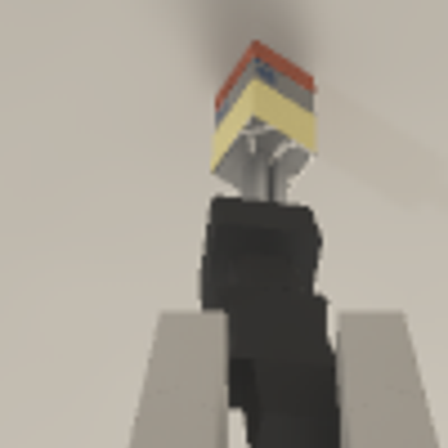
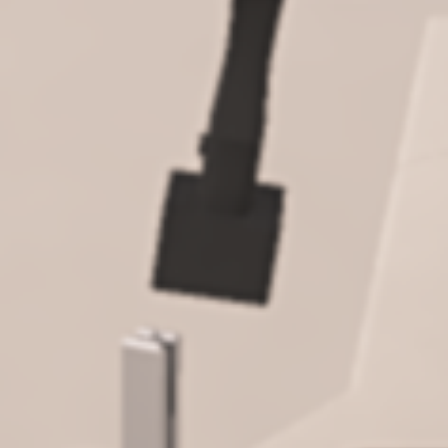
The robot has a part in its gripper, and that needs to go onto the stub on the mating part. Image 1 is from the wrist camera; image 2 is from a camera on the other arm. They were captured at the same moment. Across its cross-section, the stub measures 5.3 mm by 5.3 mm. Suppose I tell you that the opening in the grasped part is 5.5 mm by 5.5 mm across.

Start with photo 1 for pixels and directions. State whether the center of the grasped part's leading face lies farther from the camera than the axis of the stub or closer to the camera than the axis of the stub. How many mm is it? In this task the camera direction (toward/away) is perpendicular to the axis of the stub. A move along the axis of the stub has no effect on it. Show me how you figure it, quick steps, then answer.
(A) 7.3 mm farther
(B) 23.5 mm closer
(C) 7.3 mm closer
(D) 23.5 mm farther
Photo 1: leading end at (255, 248), stub at (261, 266)
Photo 2: leading end at (212, 275), stub at (151, 335)
Let g be the gap along the axis, d the offset away from photo 1's camera, and s the offset to the right in photo 1
s ≈ -1.0 mm
In photo 1 it looks -2.6 mm out along the axis: 0.51 g + 0.86 d = -2.6
In photo 2 it looks 7.3 mm out along the axis: 0.93 g - 0.02 d - 0.37 s = 7.3
Solving: g = 7.3 mm, d = -7.3 mm
=> C
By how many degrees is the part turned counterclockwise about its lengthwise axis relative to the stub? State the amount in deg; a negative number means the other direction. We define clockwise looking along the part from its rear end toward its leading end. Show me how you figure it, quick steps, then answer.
Across its leading end, its midline runs from (204, 242) to (305, 253)
Matched to the stub, that would run from (211, 223) to (297, 272)
So it's rolled about 24° counterclockwise
=> 24
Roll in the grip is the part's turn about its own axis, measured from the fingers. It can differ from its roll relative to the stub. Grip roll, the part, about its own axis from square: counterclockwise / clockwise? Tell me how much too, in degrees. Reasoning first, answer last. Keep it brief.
Across its leading end, its midline runs from (204, 242) to (305, 253)
Square in the fingers, that would run from (203, 249) to (305, 246)
So it's rolled about 9° clockwise
=> 9 degrees clockwise
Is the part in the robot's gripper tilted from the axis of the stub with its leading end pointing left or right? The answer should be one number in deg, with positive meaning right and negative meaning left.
-6
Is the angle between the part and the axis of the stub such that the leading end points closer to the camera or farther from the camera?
farther
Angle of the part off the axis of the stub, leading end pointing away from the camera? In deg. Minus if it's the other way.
7
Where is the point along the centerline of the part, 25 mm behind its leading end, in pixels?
(273, 329)
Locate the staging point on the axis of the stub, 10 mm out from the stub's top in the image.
(260, 303)
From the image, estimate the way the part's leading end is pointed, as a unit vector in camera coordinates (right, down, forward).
[-0.10, -0.49, 0.86]
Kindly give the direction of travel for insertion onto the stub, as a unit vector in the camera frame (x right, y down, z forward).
[0.00, -0.59, 0.81]
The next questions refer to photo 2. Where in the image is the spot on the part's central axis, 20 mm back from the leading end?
(237, 122)
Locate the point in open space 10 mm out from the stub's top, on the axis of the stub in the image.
(152, 257)
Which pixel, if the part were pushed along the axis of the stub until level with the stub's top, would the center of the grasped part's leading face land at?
(211, 331)
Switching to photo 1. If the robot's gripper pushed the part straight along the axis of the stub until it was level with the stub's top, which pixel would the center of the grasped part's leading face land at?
(255, 222)
